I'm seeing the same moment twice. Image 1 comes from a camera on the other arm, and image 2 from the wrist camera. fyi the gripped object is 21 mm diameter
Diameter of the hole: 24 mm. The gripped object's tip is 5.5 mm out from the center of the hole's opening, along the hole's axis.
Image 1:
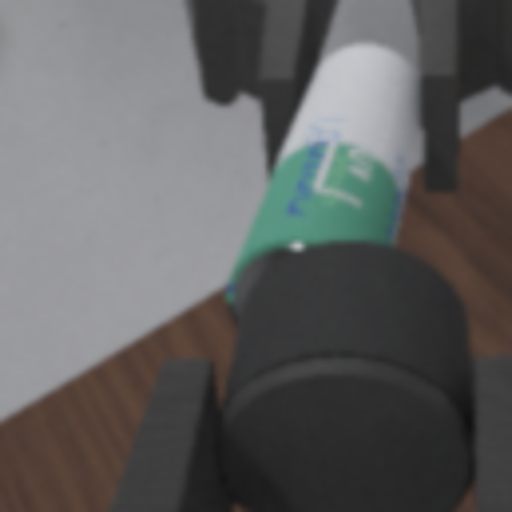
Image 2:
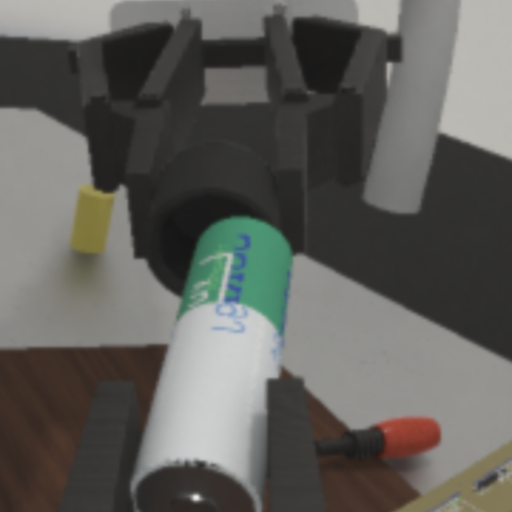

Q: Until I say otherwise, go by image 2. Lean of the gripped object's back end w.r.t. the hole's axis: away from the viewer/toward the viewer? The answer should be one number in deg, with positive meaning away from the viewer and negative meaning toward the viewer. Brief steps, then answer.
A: Tip at (244, 257)
50 mm back along its center line: (211, 419)
If it were straight, that would be at (236, 410)
The difference has a component of 11.6 px away from the viewer
At about 4.35 px/mm, that's 11.6 / 4.35 = 2.7 mm
Its back end leans asin(2.7 / 50) = 3° that way, so its tip points toward the viewer
Answer: 3
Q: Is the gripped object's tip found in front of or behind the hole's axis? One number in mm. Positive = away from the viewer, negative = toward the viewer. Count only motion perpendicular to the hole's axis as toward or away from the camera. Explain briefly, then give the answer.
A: Image 2: tip at (244, 257), hole at (211, 248)
Image 1: tip at (301, 306), hole at (354, 334)
Let g be the gap along the axis, d the offset away from image 2's camera, and s the offset to the right in image 2
s ≈ 7.3 mm
In image 2 it looks 1.2 mm out along the axis: 0.52 g + 0.86 d - 0.03 s = 1.2
In image 1 it looks 3.2 mm out along the axis: 0.61 g - 0.77 d - 0.2 s = 3.2
Solving: g = 5.5 mm, d = -1.7 mm
Answer: -1.7
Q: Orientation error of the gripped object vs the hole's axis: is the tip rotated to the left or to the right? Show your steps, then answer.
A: Tip at (244, 257)
50 mm back along its center line: (211, 419)
If it were straight, that would be at (236, 410)
The difference has a component of 23.8 px to the left
At about 5.9 px/mm, that's 23.8 / 5.9 = 4.0 mm
Its back end leans asin(4.0 / 50) = 5° that way, so its tip points to the right
Answer: Right
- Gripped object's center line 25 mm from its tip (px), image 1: (329, 216)
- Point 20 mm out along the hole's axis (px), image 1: (360, 251)
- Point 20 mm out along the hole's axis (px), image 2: (205, 299)
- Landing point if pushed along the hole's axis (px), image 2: (244, 244)
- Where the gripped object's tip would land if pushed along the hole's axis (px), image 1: (297, 330)
